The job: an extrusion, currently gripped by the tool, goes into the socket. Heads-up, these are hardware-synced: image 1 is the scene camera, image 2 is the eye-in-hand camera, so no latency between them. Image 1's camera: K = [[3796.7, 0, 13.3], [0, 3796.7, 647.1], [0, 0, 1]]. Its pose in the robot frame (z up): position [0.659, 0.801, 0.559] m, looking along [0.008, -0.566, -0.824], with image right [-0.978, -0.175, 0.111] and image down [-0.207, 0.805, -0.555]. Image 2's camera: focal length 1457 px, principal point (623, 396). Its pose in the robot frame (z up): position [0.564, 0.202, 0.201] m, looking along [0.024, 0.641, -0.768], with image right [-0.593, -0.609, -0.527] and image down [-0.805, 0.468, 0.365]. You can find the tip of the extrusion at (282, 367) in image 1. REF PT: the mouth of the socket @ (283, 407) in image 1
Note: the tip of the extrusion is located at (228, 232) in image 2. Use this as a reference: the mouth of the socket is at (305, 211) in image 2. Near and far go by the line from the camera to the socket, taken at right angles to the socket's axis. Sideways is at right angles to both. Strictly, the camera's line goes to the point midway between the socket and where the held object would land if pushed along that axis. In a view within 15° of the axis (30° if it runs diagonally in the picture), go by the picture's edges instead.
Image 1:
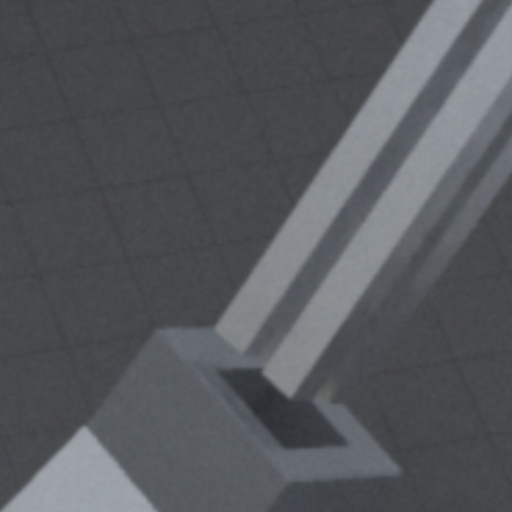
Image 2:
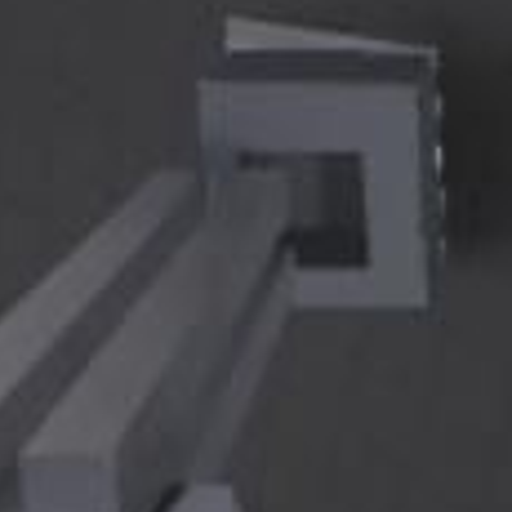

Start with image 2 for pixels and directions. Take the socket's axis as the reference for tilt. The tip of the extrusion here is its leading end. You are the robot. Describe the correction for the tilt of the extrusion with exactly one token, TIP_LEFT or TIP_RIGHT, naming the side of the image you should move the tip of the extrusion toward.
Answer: TIP_RIGHT

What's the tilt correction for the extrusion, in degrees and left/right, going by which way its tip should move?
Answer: 6° right

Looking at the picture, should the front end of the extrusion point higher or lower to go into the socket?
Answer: higher

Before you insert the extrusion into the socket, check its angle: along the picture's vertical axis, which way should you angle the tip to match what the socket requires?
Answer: Up

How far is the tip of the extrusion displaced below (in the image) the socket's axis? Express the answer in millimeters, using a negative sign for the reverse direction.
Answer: 0.1
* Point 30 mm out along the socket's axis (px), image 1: (378, 282)
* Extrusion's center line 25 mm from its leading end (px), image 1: (361, 251)
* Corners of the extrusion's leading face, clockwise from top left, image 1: (214, 329), (274, 337), (349, 405), (290, 398)
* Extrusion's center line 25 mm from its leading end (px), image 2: (201, 271)
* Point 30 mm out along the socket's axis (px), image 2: (264, 276)
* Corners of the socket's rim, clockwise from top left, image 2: (237, 150), (362, 152), (370, 269), (249, 268)
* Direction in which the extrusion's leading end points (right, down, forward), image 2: [-0.10, -0.33, 0.94]
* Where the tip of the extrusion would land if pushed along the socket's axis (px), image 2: (243, 211)
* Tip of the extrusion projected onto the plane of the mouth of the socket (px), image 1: (250, 410)
